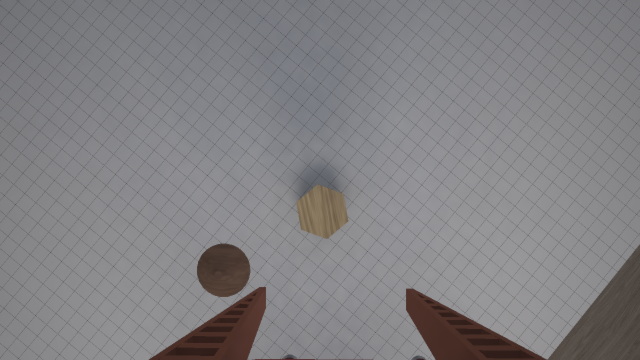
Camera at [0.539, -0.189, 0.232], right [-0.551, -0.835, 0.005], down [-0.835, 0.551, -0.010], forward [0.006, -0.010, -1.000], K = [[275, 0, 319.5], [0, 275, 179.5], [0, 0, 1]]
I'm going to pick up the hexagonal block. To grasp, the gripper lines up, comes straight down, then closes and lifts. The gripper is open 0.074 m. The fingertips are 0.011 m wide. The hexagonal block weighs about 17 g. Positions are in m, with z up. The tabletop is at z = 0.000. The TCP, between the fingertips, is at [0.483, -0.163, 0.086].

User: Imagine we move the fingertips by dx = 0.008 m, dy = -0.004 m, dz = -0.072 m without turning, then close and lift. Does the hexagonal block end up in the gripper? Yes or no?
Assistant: No

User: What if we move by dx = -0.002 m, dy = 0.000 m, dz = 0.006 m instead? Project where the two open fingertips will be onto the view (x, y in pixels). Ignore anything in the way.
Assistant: [266, 306] and [412, 308]

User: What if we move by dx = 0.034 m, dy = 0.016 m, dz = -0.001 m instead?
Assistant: [206, 260] and [345, 262]

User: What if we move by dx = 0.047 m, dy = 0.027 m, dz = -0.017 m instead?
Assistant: [189, 245] and [315, 246]

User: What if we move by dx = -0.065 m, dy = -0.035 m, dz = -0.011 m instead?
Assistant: [384, 351] and [515, 352]

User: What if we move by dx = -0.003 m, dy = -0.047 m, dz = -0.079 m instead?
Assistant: [334, 227] and [425, 228]

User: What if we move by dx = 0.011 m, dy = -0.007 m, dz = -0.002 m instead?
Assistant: [265, 271] and [403, 272]

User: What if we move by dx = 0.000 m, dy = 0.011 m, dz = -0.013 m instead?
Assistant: [253, 299] and [382, 300]
